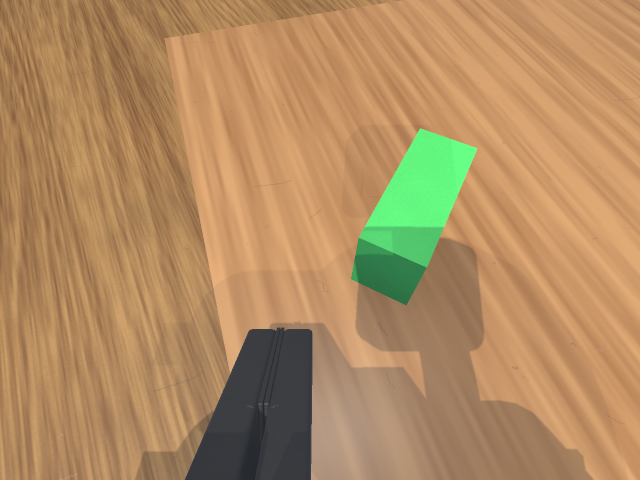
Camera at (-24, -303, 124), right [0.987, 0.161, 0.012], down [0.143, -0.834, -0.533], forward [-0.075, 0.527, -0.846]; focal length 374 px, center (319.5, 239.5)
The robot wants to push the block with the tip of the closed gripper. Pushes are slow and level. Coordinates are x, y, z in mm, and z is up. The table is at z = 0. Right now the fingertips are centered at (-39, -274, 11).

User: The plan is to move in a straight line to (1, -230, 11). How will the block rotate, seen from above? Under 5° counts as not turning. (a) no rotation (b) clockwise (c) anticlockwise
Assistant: c

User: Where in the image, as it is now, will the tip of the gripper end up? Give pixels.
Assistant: (417, 247)
